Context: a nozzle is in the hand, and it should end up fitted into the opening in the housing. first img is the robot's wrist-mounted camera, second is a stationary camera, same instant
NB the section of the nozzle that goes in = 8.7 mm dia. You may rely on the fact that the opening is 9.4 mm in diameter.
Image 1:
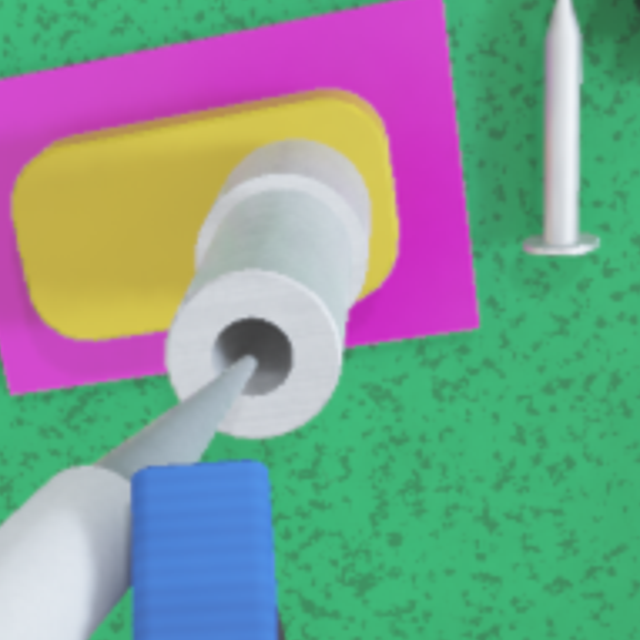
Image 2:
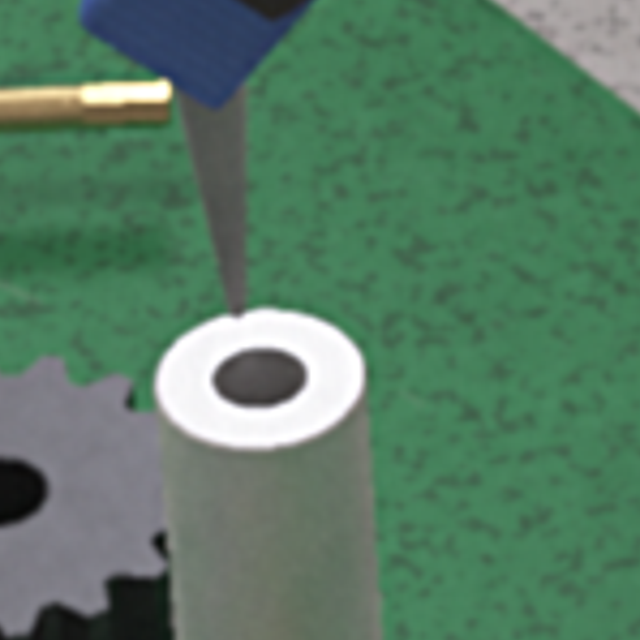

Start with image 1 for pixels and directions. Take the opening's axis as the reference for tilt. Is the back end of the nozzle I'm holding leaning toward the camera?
No.
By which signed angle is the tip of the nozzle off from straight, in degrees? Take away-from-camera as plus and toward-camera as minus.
-3°
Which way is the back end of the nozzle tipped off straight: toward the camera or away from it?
The back end is tipped away from the camera.
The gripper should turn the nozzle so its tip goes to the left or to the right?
So the tip goes to the left.
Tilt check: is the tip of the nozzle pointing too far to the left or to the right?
right
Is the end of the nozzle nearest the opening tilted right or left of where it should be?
right
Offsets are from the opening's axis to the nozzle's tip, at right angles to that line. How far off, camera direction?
1.7 mm too close to the camera.
